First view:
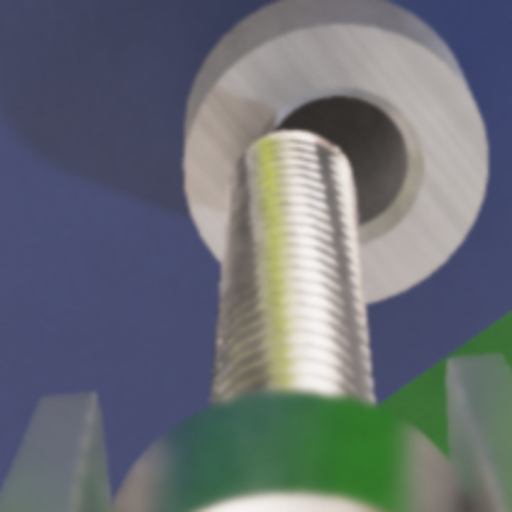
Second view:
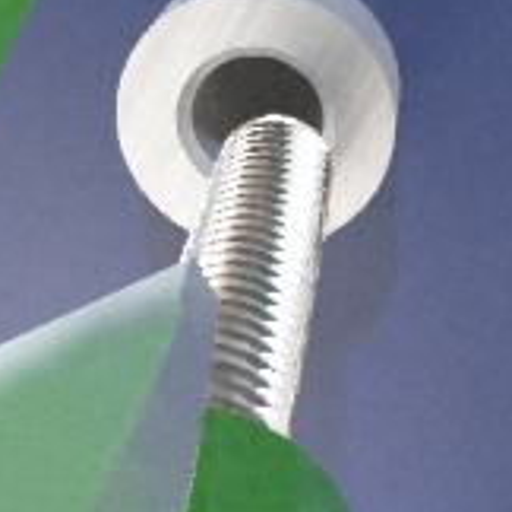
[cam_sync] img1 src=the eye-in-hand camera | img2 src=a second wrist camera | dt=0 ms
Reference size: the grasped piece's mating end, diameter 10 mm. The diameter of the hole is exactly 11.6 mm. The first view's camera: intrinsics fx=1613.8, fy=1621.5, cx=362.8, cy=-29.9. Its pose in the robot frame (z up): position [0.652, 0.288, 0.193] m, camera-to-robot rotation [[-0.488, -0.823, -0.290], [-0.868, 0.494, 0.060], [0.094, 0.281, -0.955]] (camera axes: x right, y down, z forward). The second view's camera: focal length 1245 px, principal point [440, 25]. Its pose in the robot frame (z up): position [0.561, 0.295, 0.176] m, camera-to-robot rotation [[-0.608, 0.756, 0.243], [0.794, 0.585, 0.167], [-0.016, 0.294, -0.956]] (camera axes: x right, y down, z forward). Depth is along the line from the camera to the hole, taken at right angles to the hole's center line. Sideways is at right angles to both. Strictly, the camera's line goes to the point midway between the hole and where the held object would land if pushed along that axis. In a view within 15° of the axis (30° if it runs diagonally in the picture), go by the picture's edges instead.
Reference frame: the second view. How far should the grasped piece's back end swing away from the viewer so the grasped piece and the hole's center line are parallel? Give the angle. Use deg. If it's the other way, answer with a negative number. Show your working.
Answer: If it were straight, the grasped piece would be seen about 25° from end-on
It's seen about 27° from end-on
Its back end leans 27 - 25 = 2° away from the viewer, so its tip points toward the viewer
=> -2
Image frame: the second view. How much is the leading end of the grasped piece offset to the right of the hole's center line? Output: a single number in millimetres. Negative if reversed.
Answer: +3.0
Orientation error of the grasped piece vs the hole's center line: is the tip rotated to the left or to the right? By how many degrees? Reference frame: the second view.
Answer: left, 2°
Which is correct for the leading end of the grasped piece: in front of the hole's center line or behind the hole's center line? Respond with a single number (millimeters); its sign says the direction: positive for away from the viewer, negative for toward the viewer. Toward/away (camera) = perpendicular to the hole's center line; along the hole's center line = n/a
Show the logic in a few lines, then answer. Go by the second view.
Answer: The second view: tip at [277, 165], hole at [255, 123]
The first view: tip at [291, 186], hole at [337, 169]
Let g be the gap along the axis, d the offset away from the second view's camera, and s the offset to the right in the second view
s ≈ 3.0 mm
In the second view it looks 2.6 mm out along the axis: 0.4 g + 0.92 d - 0.03 s = 2.6
In the first view it looks 0.6 mm out along the axis: 0.4 g - 0.75 d + 0.52 s = 0.6
Solving: g = 1.7 mm, d = 2.2 mm
=> +2.2
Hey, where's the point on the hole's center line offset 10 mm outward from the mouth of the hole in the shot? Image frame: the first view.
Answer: [348, 224]
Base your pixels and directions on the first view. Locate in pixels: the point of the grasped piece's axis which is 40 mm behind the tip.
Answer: [291, 492]
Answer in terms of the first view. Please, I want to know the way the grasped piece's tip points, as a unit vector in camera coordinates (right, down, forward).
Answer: [-0.04, -0.29, 0.96]
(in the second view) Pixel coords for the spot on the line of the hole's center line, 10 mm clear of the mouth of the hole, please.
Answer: [235, 170]
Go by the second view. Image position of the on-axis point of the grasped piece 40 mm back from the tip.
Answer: [193, 486]
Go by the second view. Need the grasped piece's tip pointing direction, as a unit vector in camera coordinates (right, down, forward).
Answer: [-0.01, -0.34, 0.94]
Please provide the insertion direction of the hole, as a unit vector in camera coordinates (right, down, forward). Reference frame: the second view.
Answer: [0.02, -0.29, 0.96]
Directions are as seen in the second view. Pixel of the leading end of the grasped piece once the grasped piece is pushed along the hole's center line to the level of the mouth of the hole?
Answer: [280, 157]
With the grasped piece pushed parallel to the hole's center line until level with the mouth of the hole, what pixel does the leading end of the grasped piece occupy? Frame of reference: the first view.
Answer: [290, 178]
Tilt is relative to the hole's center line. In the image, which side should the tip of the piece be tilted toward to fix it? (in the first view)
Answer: Left
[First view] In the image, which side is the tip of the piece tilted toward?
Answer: Right
